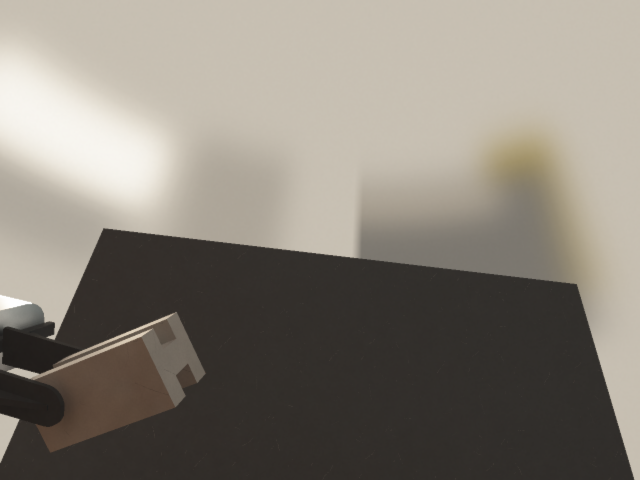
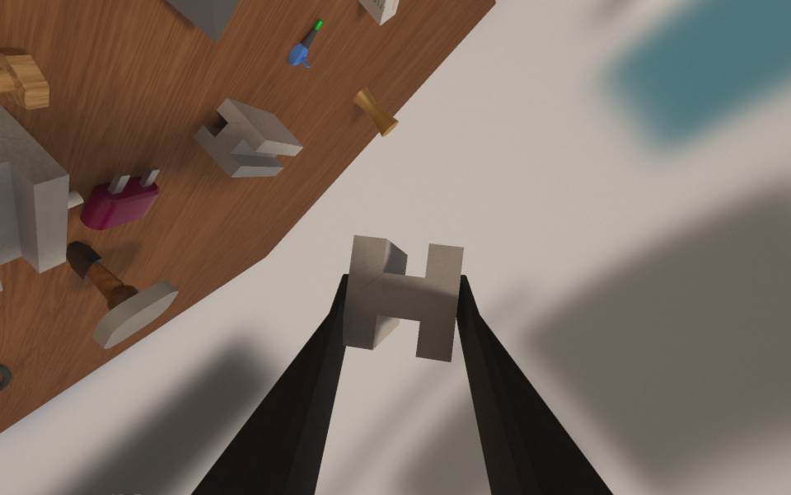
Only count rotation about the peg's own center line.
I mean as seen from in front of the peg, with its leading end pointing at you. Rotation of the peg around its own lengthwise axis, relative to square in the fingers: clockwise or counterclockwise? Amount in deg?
counterclockwise, 7°
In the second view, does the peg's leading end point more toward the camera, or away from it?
away
